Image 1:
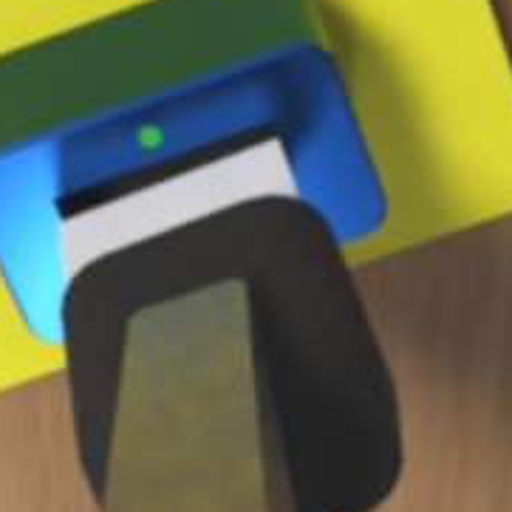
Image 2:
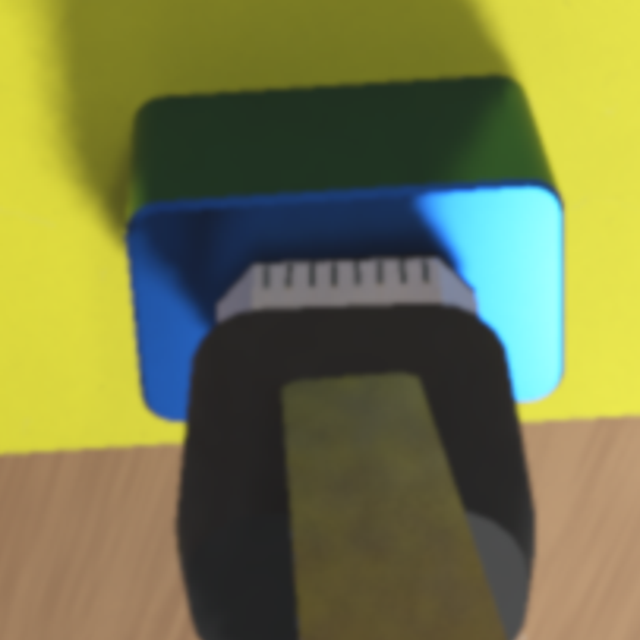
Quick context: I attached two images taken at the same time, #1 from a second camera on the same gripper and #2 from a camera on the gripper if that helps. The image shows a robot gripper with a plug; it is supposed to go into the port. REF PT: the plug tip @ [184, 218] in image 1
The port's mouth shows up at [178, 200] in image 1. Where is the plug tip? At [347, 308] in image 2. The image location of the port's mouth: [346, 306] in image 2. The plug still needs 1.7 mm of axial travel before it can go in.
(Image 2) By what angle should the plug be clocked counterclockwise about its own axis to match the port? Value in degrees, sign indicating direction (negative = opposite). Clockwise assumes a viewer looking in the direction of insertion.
0.0
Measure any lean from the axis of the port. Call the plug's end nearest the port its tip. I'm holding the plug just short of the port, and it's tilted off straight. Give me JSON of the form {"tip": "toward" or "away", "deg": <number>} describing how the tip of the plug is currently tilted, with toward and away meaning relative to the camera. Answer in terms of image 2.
{"tip": "away", "deg": 1.9}
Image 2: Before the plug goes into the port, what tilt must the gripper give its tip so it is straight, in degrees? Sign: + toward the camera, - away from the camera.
+1.9°
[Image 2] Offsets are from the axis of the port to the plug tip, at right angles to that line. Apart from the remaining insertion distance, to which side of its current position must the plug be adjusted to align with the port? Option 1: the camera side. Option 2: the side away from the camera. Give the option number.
2
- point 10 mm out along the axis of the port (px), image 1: [188, 262]
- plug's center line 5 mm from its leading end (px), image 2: [348, 341]
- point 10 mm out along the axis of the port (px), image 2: [355, 377]
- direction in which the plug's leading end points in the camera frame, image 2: [0.04, -0.37, 0.93]
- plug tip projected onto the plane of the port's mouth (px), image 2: [346, 296]
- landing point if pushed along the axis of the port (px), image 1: [182, 208]
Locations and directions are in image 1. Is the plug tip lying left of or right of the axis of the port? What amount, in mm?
0 mm
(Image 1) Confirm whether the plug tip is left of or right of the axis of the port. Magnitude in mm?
0 mm
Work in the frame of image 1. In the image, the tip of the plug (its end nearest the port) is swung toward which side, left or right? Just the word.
left
